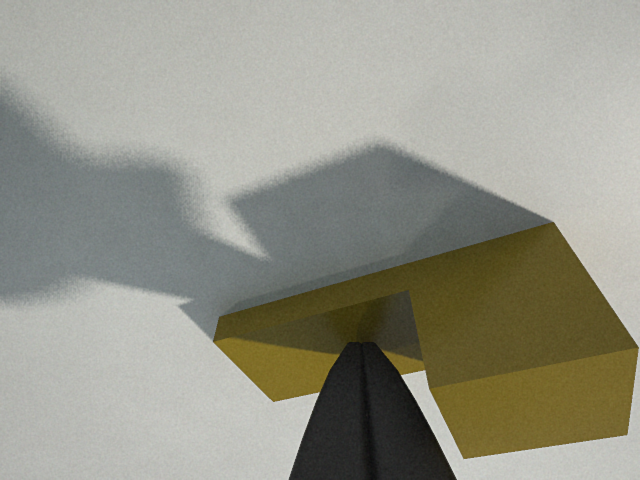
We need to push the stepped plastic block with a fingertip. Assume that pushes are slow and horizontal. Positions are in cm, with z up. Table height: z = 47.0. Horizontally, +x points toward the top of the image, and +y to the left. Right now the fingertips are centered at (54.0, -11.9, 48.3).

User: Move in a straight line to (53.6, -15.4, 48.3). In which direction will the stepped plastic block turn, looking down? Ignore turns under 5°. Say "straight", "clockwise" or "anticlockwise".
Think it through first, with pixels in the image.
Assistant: The push goes from (360, 353) to (468, 360).
In the image, it goes mostly right.
The center of mass is at (449, 342). Projected to the push's height, it's at (447, 335).
The push's line passes below the center of mass.
Pushing right, below the center of mass, turns it counterclockwise.
Answer: anticlockwise
